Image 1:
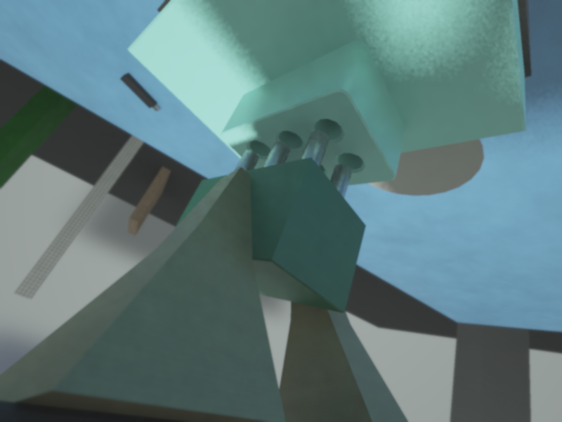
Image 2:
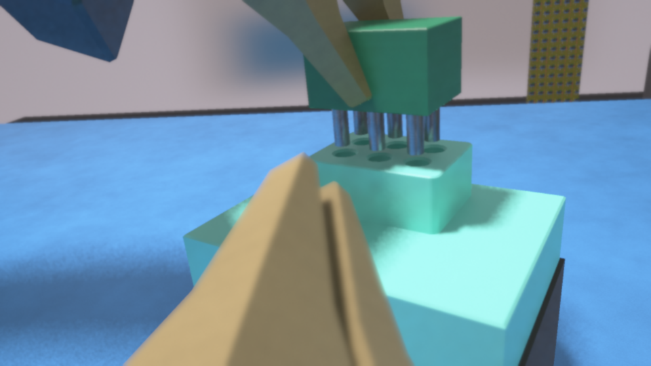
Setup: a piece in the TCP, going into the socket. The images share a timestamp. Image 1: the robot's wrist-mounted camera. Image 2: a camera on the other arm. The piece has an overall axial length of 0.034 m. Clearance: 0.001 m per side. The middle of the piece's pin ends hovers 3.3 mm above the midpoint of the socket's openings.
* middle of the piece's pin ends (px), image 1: (294, 162)
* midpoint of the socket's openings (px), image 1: (301, 156)
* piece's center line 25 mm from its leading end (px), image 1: (261, 243)
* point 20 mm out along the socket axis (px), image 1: (277, 216)
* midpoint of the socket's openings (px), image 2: (388, 150)
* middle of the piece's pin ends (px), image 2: (386, 142)
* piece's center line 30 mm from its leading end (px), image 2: (381, 39)
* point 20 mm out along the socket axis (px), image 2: (385, 85)
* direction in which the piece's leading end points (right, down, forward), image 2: [0.09, 0.92, 0.38]
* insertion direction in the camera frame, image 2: [0.09, 0.92, 0.37]
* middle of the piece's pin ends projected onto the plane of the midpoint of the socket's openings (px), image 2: (387, 152)
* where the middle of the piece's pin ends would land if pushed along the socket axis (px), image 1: (298, 153)

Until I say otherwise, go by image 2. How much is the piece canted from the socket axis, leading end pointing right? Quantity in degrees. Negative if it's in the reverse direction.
0

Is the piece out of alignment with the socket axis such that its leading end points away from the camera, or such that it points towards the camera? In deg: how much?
0°

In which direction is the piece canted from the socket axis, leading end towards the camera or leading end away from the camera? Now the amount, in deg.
0°

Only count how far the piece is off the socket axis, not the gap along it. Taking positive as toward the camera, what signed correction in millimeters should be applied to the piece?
-1.3 mm

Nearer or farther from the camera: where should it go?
farther

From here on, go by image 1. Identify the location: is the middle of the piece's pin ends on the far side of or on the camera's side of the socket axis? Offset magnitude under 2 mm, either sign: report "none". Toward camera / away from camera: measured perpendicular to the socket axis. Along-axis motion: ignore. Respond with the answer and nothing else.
none
